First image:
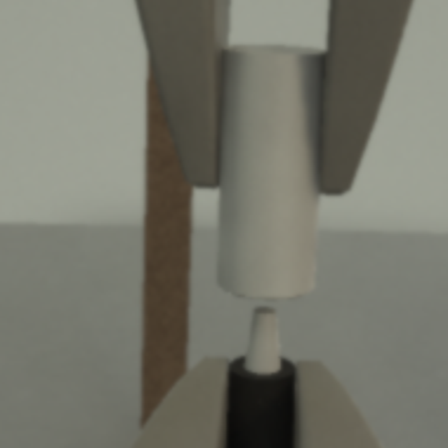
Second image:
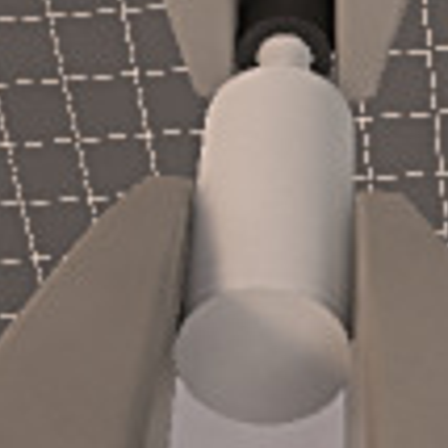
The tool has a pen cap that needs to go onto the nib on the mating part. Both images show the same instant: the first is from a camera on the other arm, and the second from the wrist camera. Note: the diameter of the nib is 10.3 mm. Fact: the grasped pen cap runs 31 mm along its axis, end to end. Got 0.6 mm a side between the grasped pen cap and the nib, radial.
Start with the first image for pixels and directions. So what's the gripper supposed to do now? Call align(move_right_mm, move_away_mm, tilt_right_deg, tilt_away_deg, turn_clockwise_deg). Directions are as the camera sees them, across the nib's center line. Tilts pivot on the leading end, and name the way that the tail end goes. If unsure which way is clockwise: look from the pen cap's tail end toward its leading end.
align(0.0, 0.0, 0, 0, 0)
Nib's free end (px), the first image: [264, 310]
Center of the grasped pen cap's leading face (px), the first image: [265, 284]
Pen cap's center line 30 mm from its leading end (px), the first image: [274, 61]
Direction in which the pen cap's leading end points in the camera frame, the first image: [-0.03, 0.95, 0.31]
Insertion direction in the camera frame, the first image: [-0.03, 0.95, 0.31]
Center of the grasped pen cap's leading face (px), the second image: [279, 127]
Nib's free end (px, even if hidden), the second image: [281, 104]
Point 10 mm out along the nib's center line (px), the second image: [276, 166]
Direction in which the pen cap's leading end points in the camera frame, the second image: [0.03, -0.51, 0.86]
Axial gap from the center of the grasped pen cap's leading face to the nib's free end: 3.7 mm
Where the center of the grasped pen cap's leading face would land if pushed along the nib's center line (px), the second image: [281, 104]
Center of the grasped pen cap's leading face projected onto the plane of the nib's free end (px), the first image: [264, 310]
